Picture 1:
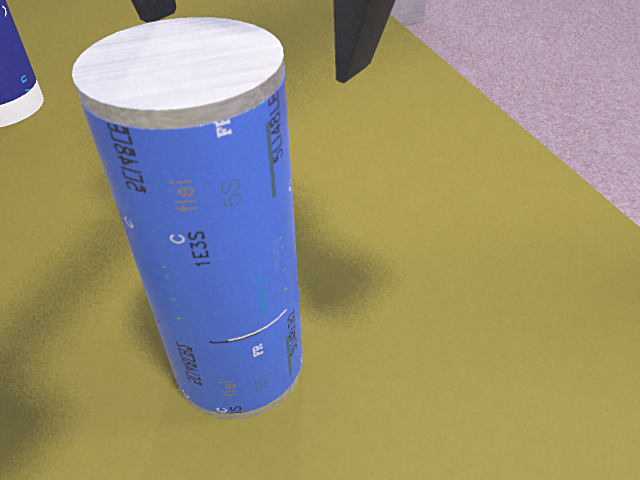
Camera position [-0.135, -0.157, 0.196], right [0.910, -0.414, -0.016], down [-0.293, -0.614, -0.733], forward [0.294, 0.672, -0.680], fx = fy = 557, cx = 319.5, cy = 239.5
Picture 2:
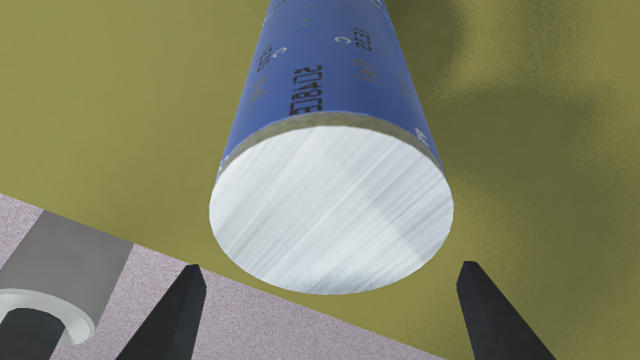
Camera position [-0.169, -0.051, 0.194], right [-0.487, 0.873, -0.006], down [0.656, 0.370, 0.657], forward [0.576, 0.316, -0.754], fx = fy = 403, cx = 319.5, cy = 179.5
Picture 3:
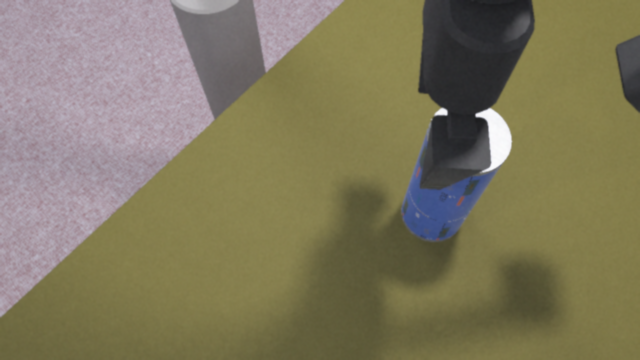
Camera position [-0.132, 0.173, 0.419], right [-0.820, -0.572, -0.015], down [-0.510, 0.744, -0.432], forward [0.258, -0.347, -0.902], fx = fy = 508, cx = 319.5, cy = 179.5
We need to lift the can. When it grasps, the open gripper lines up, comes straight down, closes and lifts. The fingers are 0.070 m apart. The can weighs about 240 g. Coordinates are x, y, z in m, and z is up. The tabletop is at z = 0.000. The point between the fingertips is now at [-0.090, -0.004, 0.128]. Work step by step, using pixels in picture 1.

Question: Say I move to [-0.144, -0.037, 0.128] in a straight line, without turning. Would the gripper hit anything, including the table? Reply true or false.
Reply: Path of the gripper's tip: [247, 43] to [65, 145]
Height above the table: 0.128 m to 0.128 m
Nothing is in the way.
Answer: false
